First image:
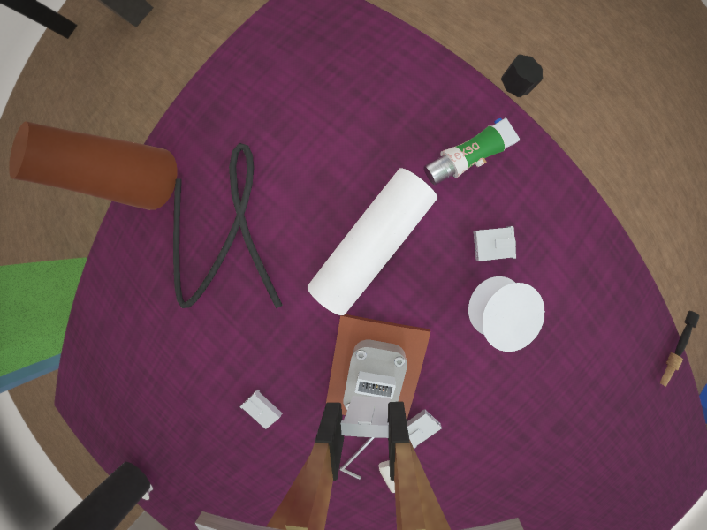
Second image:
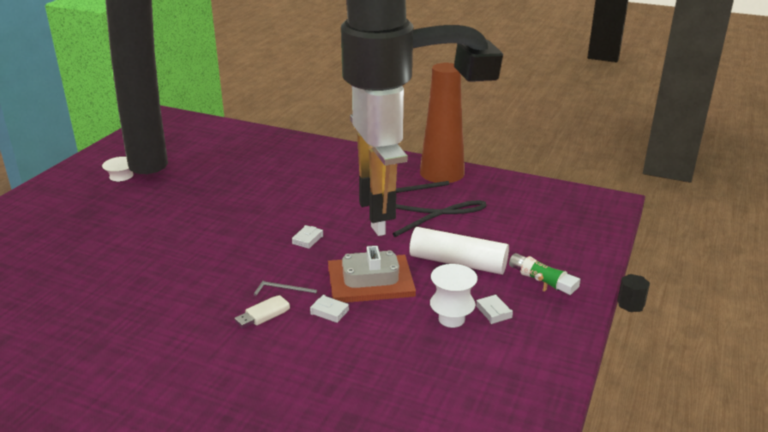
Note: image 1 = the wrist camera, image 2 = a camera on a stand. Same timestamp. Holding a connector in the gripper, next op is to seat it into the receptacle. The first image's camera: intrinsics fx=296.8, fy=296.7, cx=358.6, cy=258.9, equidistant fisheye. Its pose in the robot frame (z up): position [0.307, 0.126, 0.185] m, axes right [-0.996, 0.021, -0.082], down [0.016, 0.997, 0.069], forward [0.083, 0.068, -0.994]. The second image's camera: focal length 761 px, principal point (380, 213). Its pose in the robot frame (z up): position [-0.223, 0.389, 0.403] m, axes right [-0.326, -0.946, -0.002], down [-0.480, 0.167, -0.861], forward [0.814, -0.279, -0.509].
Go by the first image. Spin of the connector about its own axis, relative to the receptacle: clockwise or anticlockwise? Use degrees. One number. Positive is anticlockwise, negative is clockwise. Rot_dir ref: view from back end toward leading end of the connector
12
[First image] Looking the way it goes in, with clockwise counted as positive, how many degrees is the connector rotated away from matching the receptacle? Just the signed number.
-12
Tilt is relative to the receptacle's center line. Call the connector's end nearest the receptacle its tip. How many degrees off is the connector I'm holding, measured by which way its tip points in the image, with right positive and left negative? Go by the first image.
4°
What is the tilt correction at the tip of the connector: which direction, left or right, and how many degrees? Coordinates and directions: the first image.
Left, 4°
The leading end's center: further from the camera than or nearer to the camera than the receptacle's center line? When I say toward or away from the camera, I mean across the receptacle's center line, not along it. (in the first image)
Nearer
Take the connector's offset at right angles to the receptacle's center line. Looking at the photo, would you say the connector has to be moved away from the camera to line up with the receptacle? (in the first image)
Yes
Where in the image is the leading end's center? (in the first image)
(371, 401)
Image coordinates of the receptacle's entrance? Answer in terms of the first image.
(375, 389)
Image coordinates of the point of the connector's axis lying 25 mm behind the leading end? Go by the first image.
(364, 429)
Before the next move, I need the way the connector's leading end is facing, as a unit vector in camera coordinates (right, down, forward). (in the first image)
[0.15, -0.05, 0.99]
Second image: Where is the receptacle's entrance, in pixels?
(373, 253)
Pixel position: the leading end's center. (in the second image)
(378, 230)
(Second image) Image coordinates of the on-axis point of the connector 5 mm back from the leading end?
(378, 225)
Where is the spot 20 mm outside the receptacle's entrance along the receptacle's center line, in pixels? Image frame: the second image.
(373, 233)
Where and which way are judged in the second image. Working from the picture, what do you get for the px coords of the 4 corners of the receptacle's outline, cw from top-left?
(368, 247), (376, 246), (378, 258), (371, 259)
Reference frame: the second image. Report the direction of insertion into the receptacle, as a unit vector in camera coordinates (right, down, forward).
[0.00, 0.86, 0.51]
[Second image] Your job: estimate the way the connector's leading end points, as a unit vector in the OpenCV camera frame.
[0.01, 0.90, 0.45]
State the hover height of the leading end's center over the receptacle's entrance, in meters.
0.022 m
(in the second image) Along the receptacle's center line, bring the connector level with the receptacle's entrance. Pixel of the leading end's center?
(378, 251)
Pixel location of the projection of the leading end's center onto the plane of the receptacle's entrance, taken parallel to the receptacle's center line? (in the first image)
(373, 382)
